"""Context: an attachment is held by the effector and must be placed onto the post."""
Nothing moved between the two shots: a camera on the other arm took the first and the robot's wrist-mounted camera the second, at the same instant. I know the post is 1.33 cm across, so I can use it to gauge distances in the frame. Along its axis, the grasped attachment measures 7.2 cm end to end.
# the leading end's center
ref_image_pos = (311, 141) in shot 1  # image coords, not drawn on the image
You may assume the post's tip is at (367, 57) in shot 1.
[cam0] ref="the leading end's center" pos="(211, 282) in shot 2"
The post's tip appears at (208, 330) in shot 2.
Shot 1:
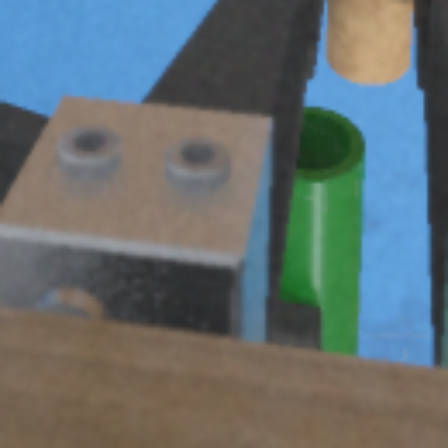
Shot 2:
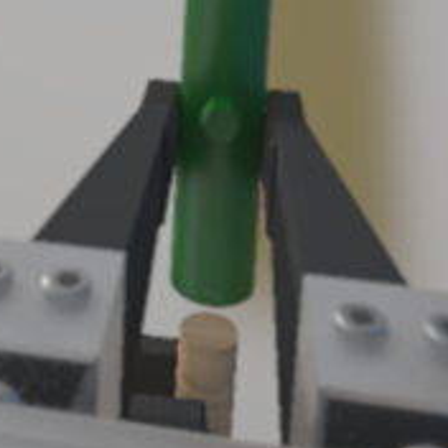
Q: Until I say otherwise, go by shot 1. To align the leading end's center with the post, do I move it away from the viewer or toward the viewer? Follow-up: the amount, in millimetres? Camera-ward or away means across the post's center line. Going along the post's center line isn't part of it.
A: Toward, 1 mm
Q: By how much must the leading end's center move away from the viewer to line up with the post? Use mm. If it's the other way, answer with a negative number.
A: -1
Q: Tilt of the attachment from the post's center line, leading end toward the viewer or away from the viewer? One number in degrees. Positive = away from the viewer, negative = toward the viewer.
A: 0
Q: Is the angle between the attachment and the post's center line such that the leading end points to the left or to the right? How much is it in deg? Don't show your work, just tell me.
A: 0 degrees
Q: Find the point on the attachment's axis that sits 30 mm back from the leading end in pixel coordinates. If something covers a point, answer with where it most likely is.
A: (309, 281)
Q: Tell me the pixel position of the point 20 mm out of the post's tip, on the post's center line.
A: (363, 160)
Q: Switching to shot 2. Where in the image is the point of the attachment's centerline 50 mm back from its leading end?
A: (224, 56)
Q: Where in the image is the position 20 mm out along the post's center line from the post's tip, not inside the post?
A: (213, 249)
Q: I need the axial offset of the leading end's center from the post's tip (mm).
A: 18 mm
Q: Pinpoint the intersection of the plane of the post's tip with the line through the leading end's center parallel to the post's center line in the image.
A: (207, 356)
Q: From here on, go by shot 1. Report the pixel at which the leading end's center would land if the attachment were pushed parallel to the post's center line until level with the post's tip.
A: (312, 50)
